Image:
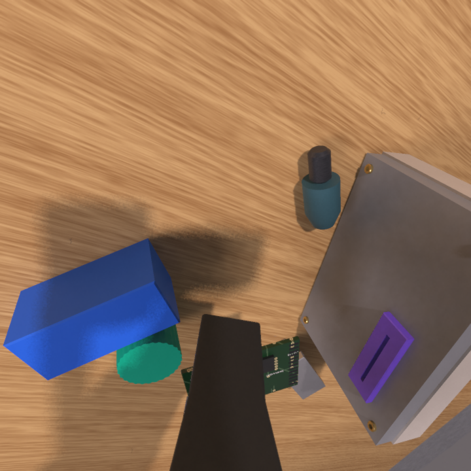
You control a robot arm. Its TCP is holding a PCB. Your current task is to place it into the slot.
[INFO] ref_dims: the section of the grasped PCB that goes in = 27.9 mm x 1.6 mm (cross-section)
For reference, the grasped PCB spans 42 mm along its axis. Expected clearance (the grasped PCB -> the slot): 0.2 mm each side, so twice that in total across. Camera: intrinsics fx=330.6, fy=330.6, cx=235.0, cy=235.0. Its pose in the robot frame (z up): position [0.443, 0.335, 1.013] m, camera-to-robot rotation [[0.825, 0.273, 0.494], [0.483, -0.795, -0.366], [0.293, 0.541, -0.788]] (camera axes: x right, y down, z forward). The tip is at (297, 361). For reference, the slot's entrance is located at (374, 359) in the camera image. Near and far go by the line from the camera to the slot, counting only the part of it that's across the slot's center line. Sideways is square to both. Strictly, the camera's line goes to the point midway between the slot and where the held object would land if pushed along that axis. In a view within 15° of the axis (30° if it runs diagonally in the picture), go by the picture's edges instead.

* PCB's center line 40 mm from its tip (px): (193, 393)
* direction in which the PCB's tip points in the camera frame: [0.96, -0.22, 0.18]
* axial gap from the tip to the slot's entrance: 37.8 mm
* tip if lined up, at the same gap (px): (295, 372)
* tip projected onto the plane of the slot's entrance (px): (377, 349)
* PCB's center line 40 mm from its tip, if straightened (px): (193, 377)

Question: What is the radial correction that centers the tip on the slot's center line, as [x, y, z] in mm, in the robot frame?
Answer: [1.6, -4.7, 1.1]

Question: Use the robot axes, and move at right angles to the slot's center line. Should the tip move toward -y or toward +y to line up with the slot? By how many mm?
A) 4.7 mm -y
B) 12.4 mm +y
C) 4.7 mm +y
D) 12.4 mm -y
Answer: A

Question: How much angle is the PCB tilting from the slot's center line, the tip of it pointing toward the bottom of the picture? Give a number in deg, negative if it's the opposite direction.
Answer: -7

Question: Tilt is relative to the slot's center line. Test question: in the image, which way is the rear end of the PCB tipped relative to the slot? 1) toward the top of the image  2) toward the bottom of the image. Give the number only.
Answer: 2

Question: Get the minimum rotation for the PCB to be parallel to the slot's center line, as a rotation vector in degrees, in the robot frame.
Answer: [0, 1, -16]

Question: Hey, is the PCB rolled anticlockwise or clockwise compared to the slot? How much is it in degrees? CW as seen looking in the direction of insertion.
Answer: anticlockwise, 1°

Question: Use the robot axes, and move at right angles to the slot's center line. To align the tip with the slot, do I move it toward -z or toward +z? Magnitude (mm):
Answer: +z, 1.1 mm

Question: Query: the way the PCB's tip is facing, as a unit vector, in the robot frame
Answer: [0.82, 0.57, 0.03]

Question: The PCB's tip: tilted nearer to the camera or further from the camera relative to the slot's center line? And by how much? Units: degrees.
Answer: nearer, 14°

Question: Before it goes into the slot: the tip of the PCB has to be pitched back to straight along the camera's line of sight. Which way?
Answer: Away from the lens

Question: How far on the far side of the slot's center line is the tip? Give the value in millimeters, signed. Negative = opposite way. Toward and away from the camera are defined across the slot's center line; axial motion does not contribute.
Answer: -3.6

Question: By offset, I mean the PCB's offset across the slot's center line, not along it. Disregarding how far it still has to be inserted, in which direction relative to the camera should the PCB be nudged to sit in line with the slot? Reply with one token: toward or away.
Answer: away
